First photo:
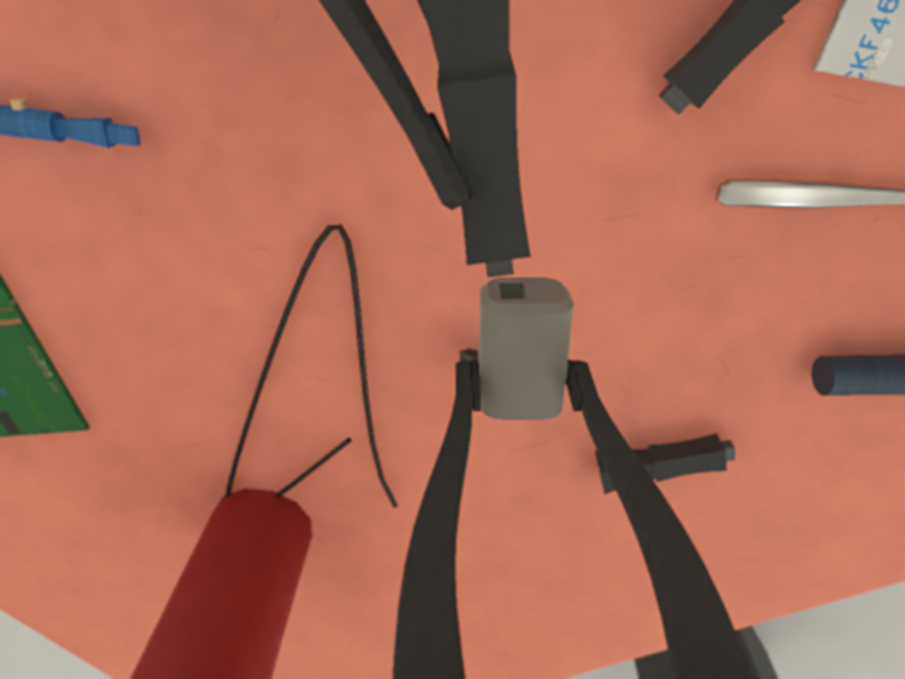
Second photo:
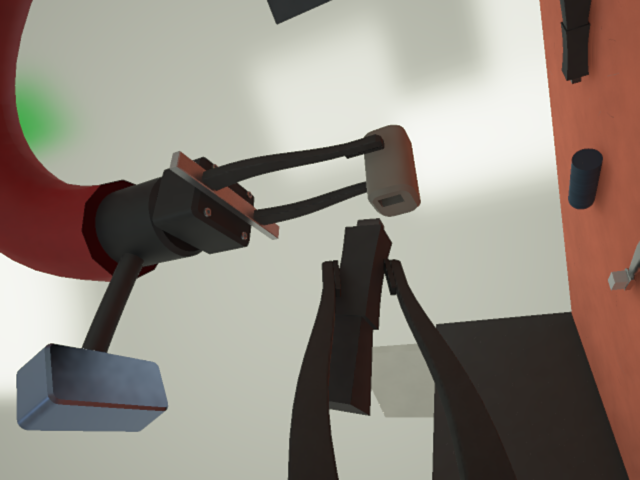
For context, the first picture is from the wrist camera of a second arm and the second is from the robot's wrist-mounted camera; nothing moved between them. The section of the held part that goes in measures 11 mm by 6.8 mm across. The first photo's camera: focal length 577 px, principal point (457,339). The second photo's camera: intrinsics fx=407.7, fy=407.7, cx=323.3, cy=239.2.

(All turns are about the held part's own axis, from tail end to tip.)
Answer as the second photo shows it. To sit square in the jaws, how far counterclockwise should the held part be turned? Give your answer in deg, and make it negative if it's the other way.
-27
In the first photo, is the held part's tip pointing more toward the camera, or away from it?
Away
